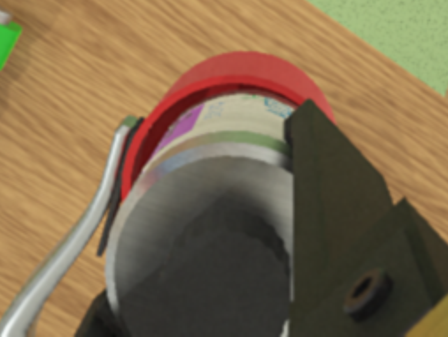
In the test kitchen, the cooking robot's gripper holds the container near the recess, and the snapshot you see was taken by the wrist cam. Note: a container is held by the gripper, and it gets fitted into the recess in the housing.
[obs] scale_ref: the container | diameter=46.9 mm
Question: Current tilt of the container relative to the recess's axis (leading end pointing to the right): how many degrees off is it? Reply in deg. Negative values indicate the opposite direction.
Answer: 0

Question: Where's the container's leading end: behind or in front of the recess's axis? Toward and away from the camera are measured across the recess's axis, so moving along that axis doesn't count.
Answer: In front

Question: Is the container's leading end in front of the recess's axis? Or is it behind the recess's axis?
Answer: In front

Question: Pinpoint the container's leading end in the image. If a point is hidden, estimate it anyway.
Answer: (244, 180)

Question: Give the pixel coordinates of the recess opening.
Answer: (235, 188)

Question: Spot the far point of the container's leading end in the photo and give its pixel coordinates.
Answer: (228, 263)

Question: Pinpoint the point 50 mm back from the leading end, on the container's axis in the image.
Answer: (232, 251)

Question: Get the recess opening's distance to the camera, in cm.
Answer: 23.4 cm

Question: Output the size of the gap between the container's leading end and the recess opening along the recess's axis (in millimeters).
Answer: 0 mm

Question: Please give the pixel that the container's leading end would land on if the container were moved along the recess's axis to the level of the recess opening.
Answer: (245, 180)
